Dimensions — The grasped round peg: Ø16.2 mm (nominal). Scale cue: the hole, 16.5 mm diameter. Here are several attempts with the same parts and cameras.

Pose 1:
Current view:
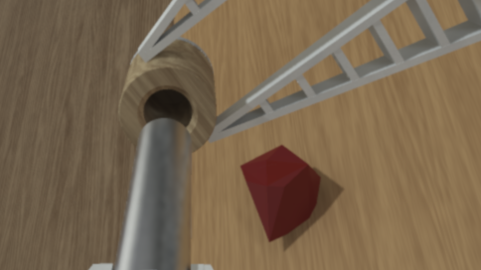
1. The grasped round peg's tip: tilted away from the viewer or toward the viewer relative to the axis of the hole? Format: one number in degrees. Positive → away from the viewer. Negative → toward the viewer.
0

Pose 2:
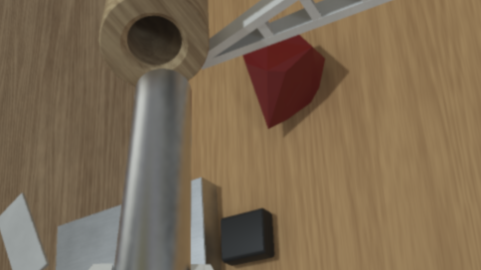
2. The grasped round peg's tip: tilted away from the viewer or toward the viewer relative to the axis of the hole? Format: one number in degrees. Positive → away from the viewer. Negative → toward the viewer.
0

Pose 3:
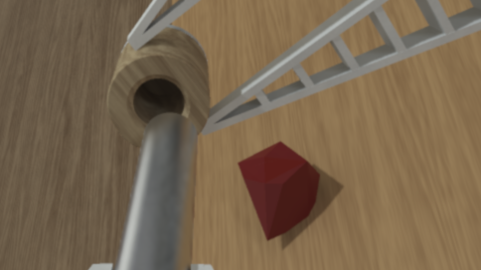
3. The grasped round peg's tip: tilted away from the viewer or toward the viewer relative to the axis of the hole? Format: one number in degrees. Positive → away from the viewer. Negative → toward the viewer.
-2
